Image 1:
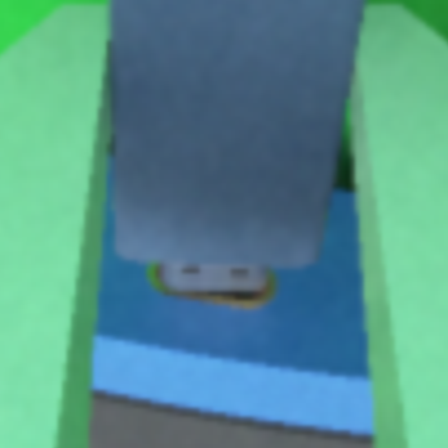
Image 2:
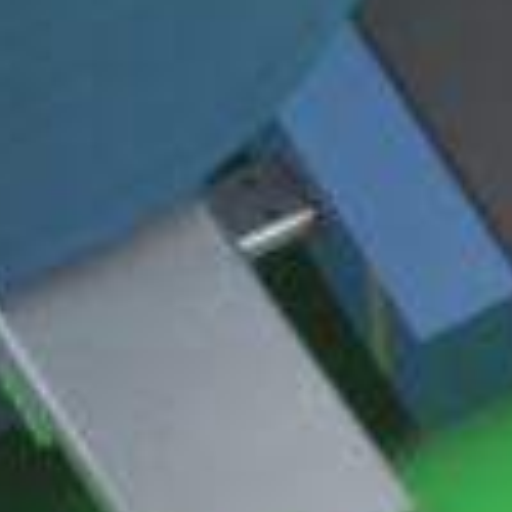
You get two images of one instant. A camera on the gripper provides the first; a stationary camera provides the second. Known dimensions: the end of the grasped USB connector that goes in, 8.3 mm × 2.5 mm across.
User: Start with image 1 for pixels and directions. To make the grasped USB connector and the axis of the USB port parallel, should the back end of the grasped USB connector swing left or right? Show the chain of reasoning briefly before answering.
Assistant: Tip at [214, 279]
30 mm back along its center line: [233, 22]
If it were straight, that would be at [215, 19]
The difference has a component of 18.1 px right
At about 16.24 px/mm, that's 18.1 / 16.24 = 1.1 mm
Its back end leans asin(1.1 / 30) = 2° that way, so its tip points left
So: Left
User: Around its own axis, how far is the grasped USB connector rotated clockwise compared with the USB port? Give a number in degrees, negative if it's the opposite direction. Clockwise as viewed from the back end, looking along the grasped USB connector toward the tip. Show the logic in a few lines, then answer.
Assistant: Across its tip, its midline runs from [162, 277] to [266, 281]
Matched to the USB port, that would run from [163, 270] to [265, 288]
So it's rolled about 11° counterclockwise
So: -11
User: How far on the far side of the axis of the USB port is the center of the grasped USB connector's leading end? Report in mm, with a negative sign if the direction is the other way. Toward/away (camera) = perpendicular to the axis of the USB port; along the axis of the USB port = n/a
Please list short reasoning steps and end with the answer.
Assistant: Image 1: tip at [214, 279], USB port at [212, 278]
Image 2: tip at [298, 191], USB port at [302, 193]
Let g be the gap along the axis, d the offset away from image 1's camera, and s the offset to the right in image 1
s ≈ 0.2 mm
In image 1 it looks -0.1 mm out along the axis: 0.54 g + 0.84 d = -0.1
In image 2 it looks 0.3 mm out along the axis: 0.98 g + 0.15 d + 0.12 s = 0.3
Solving: g = 0.3 mm, d = -0.3 mm
So: -0.3
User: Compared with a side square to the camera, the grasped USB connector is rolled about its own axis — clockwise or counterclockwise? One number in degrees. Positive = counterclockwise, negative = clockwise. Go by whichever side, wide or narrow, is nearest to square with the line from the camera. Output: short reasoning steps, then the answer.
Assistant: Across its tip, its midline runs from [162, 277] to [266, 281]
Square to the camera, that would run from [162, 275] to [266, 283]
So it's rolled about 3° counterclockwise
So: 3
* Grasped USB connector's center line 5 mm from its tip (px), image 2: [244, 216]
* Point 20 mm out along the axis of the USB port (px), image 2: [88, 302]
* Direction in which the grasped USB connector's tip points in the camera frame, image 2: [0.89, -0.43, 0.18]
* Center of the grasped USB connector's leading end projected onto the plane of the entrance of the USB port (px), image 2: [301, 189]
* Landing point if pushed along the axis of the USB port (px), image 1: [214, 281]
